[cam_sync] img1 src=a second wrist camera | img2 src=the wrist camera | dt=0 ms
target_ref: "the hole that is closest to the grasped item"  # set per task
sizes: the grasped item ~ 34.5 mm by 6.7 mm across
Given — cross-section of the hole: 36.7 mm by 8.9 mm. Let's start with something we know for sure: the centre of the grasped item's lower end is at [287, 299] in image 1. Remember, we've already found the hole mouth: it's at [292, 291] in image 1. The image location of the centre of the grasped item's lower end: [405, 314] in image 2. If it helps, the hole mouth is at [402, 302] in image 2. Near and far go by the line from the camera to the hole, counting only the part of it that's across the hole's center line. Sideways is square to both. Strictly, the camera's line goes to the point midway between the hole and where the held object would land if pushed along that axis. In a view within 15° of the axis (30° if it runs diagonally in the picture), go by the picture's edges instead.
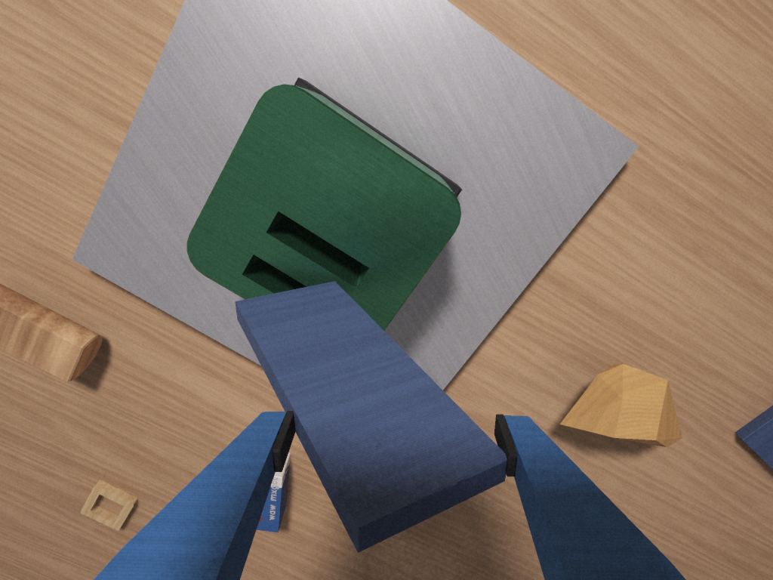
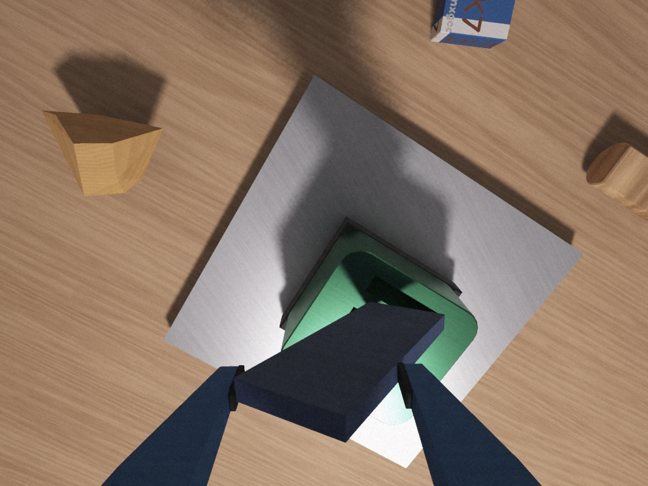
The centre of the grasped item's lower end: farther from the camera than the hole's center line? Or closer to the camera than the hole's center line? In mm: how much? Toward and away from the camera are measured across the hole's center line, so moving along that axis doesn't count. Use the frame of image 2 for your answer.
0.7 mm farther
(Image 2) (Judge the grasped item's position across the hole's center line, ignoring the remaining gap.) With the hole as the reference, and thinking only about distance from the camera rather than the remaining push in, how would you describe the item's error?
Further from the camera than the target
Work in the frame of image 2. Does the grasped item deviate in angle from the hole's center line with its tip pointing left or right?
Right
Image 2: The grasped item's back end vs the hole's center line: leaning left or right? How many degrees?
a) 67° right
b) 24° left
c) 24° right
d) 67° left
b
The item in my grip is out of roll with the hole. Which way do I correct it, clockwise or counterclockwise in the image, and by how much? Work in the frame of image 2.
Clockwise, by 33°.
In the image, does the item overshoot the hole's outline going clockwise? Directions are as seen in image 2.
No.
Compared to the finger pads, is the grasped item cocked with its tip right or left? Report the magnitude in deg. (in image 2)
30° right
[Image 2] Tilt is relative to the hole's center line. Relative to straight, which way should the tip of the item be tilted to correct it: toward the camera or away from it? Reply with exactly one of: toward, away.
toward
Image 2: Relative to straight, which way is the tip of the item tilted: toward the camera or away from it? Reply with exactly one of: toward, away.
away
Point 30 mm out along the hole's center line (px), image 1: [271, 325]
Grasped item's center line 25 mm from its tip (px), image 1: [314, 335]
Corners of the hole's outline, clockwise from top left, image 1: [253, 254], [342, 308], [329, 326], [241, 274]
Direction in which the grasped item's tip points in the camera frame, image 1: [-0.48, -0.42, 0.77]
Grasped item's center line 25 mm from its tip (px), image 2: [383, 331]
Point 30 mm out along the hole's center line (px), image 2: [416, 333]
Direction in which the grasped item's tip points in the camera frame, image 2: [0.51, -0.11, 0.85]
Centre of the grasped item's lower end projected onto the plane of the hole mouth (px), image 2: [400, 304]
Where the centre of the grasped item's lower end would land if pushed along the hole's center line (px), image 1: [294, 288]
